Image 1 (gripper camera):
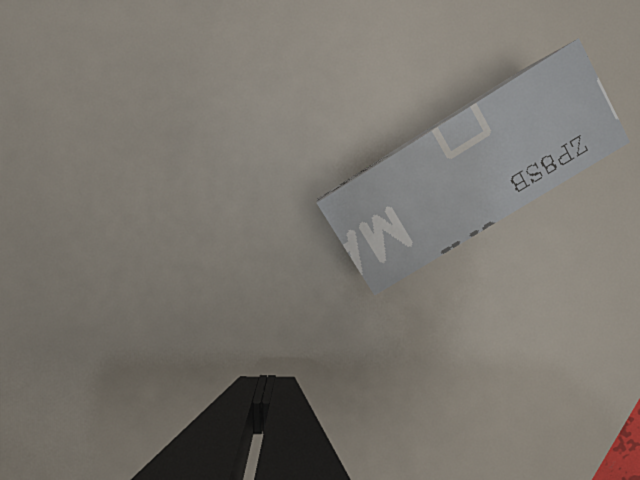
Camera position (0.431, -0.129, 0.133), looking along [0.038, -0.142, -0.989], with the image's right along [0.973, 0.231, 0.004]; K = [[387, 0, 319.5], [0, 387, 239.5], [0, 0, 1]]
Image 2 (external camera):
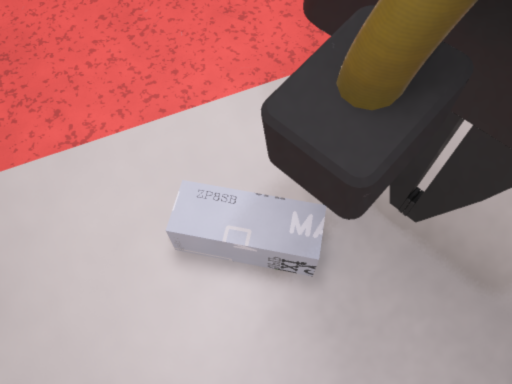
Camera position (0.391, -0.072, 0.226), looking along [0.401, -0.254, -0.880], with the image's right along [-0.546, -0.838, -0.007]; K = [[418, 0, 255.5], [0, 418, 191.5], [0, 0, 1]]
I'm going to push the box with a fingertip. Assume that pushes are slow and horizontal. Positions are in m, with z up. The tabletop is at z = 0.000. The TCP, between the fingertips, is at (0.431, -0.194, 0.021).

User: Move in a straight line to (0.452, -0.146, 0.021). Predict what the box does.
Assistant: It slides along with almost no turn.

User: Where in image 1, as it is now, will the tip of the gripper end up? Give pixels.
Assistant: (373, 256)

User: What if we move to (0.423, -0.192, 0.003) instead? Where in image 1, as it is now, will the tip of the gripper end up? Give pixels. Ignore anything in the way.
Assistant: (254, 352)
